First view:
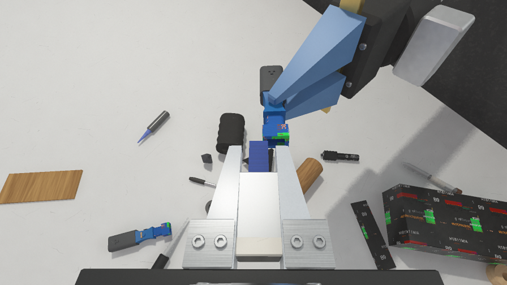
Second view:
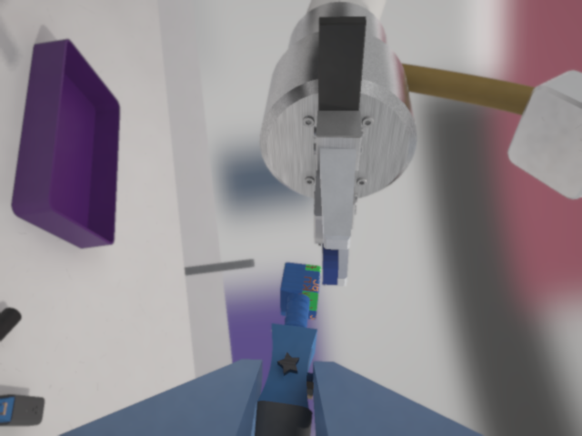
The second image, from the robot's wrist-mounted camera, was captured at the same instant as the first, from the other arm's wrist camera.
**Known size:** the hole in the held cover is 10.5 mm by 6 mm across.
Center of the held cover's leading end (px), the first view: x=275, y=142
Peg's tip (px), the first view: x=258, y=143
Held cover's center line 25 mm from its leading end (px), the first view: x=274, y=114
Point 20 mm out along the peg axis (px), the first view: x=258, y=117
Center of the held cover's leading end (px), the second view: x=302, y=277
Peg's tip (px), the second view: x=330, y=277
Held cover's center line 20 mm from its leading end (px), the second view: x=294, y=336
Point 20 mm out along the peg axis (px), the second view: x=329, y=330
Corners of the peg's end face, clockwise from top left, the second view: x=322, y=268, x=338, y=268, x=337, y=285, x=322, y=284
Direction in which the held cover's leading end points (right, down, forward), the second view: [0.14, -0.73, 0.67]
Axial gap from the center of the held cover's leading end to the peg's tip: 8 mm
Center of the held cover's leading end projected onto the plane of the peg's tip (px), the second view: x=303, y=258
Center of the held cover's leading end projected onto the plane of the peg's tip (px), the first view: x=276, y=153
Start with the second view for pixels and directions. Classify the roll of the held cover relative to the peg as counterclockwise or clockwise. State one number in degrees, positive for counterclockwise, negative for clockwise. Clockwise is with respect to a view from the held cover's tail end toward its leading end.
-3
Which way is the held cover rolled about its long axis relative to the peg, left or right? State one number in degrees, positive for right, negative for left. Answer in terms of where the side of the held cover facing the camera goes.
3
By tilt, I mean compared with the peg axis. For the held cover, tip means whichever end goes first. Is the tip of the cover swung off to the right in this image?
Yes.
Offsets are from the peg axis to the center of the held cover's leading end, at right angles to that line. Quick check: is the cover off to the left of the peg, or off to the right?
It's off to the left.
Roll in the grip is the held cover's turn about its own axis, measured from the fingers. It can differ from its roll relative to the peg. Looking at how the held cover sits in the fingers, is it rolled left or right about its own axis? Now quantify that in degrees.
0°
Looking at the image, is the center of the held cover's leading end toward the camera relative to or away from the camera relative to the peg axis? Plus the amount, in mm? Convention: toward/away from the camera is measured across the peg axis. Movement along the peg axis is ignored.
Toward, 10 mm
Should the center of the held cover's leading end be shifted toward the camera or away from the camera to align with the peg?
Away
